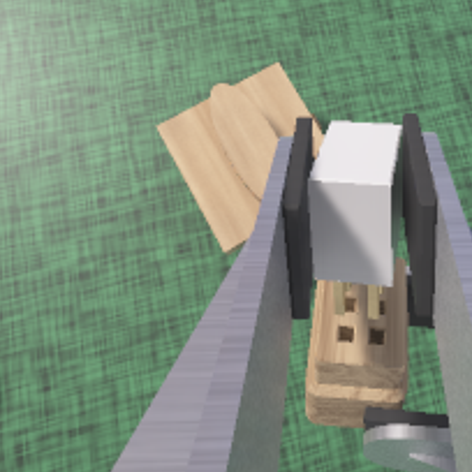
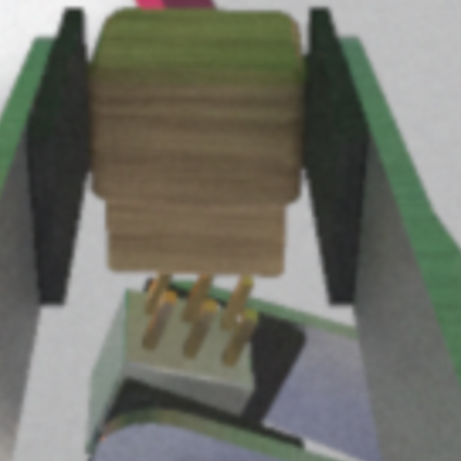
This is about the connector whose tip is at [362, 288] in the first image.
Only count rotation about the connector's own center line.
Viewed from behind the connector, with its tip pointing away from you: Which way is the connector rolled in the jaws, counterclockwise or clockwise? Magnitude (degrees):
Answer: clockwise, 10°

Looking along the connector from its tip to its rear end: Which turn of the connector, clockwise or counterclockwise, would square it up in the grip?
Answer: clockwise

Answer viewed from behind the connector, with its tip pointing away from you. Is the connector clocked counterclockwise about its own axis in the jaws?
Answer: no
